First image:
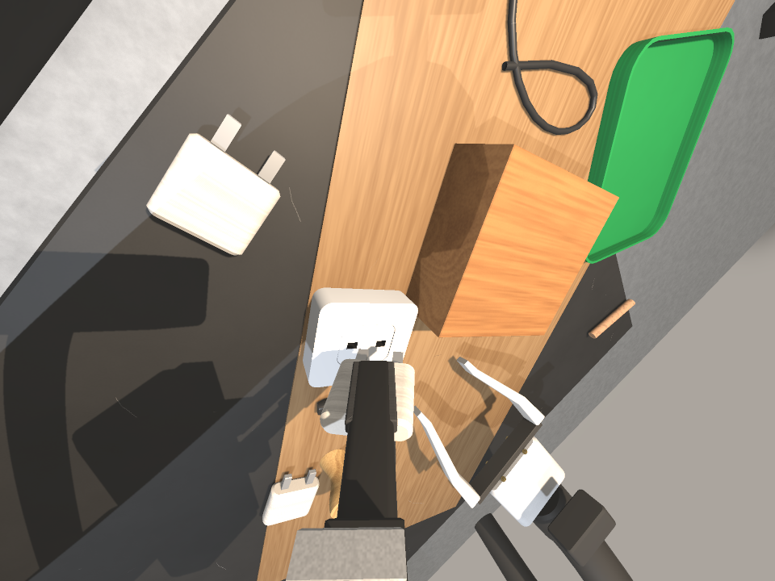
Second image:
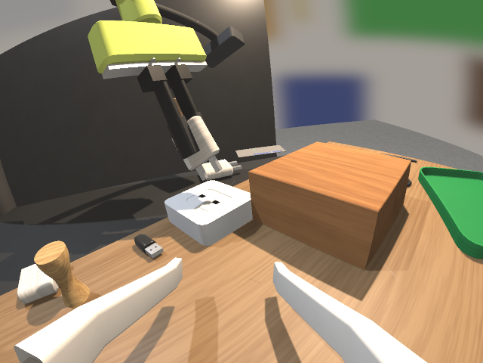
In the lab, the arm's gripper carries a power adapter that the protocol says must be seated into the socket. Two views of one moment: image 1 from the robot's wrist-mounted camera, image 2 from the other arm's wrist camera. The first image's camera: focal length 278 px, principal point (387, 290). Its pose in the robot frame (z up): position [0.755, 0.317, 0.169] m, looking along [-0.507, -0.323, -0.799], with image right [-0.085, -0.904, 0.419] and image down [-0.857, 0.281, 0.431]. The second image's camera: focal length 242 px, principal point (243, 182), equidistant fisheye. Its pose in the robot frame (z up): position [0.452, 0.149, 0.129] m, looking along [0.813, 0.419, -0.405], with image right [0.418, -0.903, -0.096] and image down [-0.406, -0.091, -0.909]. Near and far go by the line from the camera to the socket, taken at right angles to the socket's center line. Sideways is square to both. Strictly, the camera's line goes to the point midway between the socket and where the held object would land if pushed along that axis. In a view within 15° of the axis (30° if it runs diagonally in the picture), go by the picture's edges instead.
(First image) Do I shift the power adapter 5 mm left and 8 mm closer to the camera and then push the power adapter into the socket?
No. That move goes the wrong way. Tilt the power adapter's rear end 27 deg right and 16 deg farther from the camera, pivoting on its tip. Twist it 14 deg clockwise, as seen from its rear end. Shift the power adapter 5 mm left and 8 mm farther from the camera. Then slide it straight in.

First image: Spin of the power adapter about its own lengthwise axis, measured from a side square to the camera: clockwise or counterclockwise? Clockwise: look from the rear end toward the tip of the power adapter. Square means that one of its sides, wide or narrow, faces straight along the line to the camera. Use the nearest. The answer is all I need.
Counterclockwise
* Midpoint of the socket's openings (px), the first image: (366, 344)
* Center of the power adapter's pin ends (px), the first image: (381, 352)
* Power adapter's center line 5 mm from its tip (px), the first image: (379, 357)
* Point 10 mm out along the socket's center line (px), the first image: (372, 353)
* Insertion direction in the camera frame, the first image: [-0.42, -0.43, 0.80]
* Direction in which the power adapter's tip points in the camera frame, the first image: [0.11, -0.43, 0.90]
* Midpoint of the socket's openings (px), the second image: (208, 199)
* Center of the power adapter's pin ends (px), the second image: (212, 175)
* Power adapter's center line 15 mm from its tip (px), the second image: (204, 161)
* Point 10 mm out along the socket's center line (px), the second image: (207, 189)
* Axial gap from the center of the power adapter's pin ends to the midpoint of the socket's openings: 22 mm
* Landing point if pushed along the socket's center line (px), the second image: (215, 195)
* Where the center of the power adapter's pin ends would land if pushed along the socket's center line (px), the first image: (368, 333)

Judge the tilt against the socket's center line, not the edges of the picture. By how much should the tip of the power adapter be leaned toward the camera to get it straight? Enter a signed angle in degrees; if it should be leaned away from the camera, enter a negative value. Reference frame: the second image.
-24°

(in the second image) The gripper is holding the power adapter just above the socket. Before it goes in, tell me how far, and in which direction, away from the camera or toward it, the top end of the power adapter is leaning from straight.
24 degrees, away from the camera
